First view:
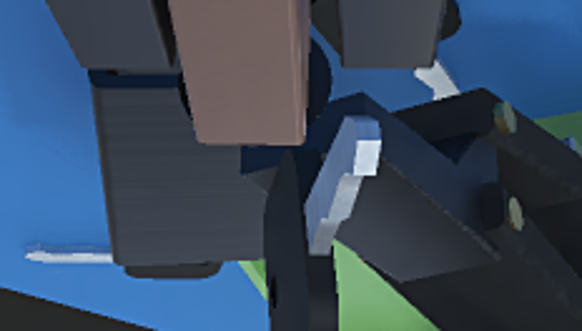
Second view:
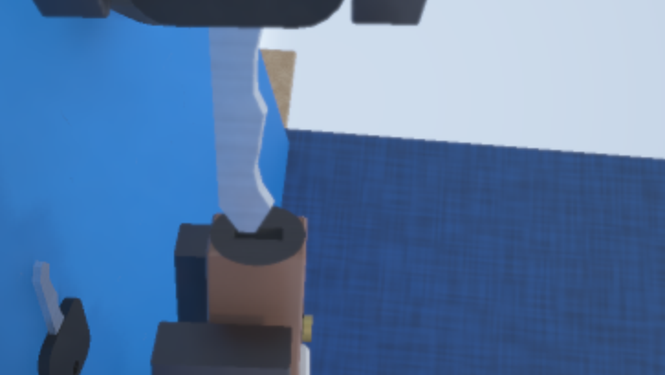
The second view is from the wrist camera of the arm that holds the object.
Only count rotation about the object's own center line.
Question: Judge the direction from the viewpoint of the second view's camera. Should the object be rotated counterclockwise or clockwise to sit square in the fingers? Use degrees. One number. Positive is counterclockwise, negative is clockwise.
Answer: +7

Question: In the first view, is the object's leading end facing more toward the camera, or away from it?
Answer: toward

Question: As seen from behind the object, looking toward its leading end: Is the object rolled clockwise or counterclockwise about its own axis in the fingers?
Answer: clockwise

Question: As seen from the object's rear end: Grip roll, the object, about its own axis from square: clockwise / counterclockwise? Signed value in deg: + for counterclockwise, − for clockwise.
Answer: -7

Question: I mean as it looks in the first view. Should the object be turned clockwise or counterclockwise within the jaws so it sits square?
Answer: clockwise
